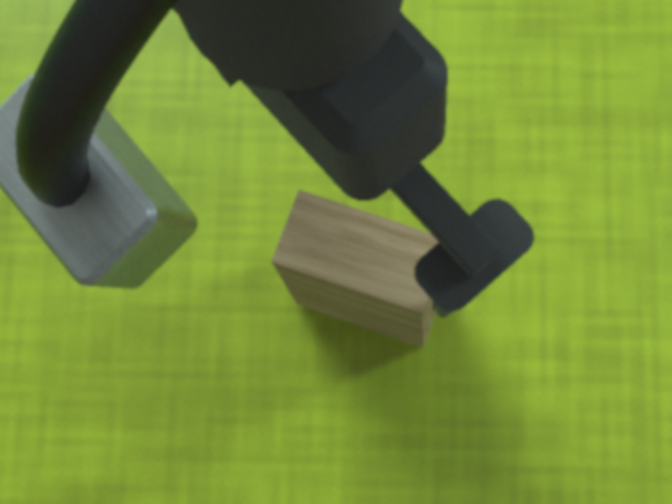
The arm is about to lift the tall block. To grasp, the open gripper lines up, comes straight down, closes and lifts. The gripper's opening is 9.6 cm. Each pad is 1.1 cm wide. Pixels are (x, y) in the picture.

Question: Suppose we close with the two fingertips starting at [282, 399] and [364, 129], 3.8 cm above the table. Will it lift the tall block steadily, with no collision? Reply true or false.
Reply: true
